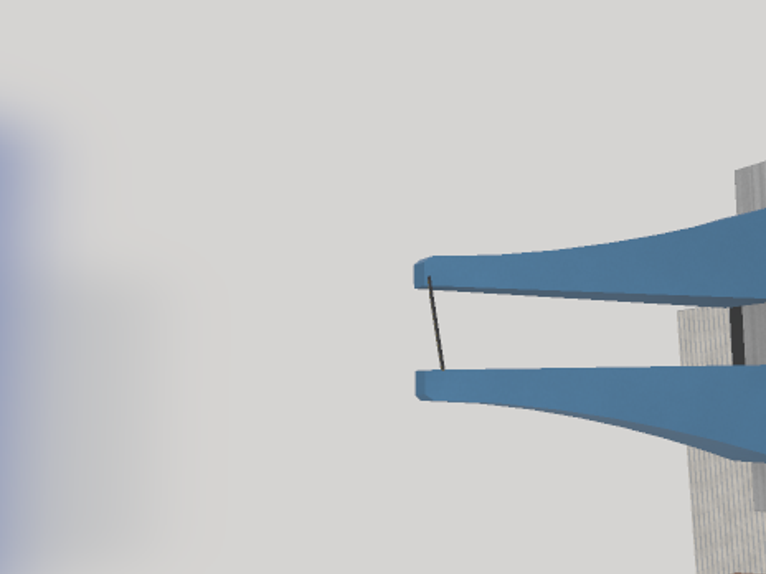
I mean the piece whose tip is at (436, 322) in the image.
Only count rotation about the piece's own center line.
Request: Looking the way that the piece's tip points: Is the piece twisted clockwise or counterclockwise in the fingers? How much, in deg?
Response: 8 degrees clockwise
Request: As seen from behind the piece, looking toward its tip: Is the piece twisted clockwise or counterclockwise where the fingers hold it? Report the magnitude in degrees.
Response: 8 degrees clockwise
